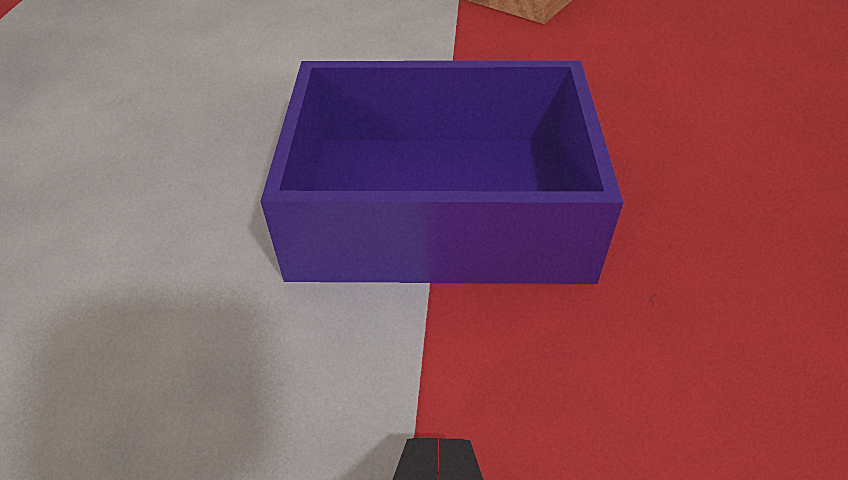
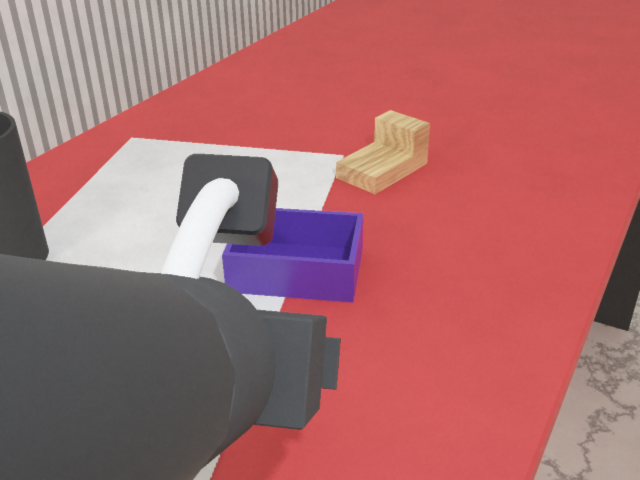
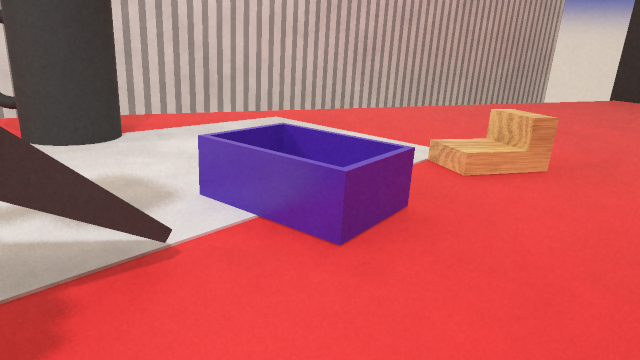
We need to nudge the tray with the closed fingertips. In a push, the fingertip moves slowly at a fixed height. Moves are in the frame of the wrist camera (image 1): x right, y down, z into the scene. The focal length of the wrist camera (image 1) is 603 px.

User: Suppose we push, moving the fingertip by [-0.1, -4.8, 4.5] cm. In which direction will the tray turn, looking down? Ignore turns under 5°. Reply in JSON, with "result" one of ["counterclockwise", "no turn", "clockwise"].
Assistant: {"result": "no turn"}

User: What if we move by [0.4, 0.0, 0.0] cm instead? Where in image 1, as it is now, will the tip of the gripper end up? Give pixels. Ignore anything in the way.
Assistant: [455, 447]

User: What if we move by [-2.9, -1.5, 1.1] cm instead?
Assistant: [315, 366]
